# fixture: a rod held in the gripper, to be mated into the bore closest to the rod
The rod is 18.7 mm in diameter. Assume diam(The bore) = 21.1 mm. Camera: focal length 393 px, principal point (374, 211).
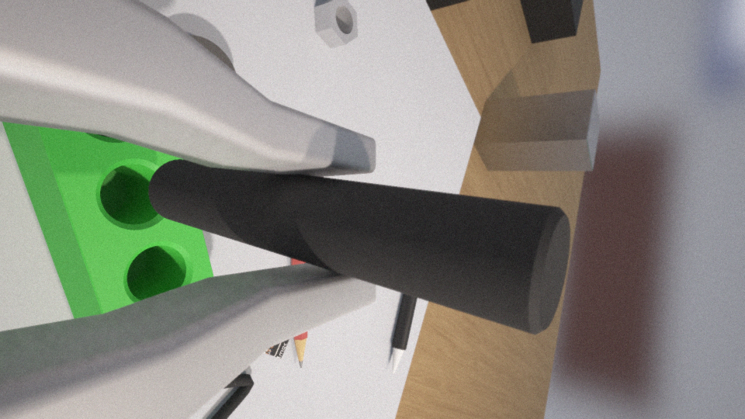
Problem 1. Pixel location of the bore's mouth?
(137, 194)
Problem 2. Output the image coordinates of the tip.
(179, 190)
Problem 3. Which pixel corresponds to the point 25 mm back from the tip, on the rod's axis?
(227, 200)
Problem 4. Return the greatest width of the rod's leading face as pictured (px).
56
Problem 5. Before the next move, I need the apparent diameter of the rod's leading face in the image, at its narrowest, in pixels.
54
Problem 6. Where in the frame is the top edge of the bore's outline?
(139, 164)
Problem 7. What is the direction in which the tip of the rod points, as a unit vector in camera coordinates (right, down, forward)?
[-0.80, -0.14, 0.59]
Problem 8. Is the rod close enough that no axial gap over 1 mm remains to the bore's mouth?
no
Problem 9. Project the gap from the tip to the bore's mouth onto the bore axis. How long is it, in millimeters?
28 mm
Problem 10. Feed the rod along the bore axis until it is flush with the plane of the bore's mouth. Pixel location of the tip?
(137, 187)
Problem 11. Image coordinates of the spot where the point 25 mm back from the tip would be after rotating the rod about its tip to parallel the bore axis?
(227, 193)
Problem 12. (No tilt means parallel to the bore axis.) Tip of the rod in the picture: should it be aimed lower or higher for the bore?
lower
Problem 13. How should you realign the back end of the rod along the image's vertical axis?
Tilt it up
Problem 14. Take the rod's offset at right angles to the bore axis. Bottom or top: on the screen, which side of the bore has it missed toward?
top
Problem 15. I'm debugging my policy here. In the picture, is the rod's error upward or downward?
Upward
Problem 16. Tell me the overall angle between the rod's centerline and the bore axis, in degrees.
5
